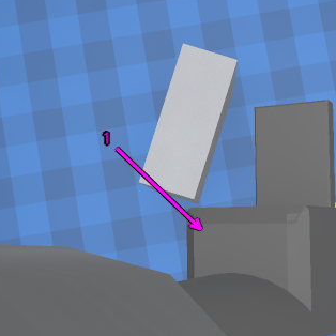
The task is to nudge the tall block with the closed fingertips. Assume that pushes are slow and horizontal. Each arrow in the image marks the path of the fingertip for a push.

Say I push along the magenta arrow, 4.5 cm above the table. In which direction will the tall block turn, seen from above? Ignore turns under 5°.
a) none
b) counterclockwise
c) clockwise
b
